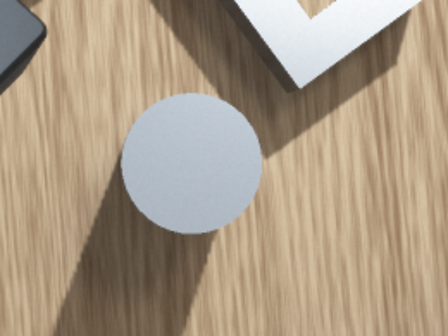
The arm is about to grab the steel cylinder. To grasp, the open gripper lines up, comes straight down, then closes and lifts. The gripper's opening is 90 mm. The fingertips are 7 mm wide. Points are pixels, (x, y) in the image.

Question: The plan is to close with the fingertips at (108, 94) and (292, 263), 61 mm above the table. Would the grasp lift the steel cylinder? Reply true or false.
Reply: true
